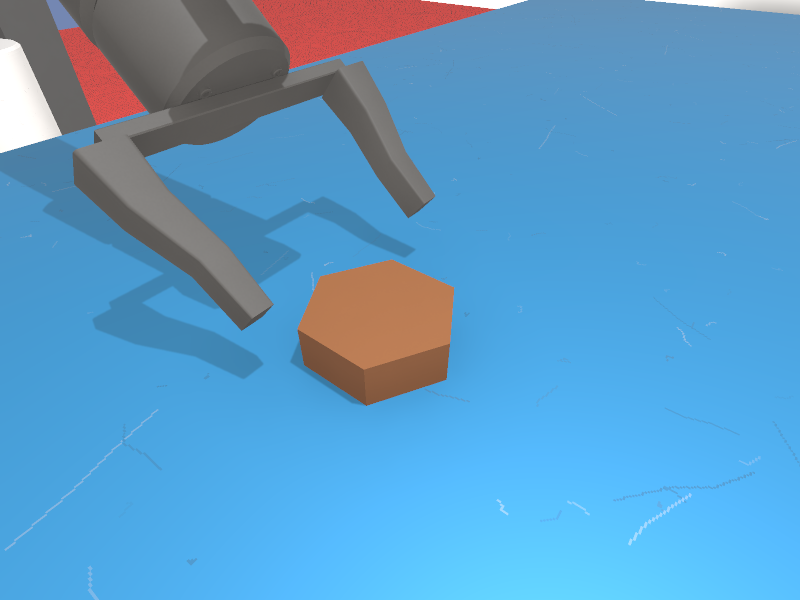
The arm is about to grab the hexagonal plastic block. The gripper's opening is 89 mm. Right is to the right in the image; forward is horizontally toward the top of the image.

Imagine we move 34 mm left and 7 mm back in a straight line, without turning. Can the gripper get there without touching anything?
Yes
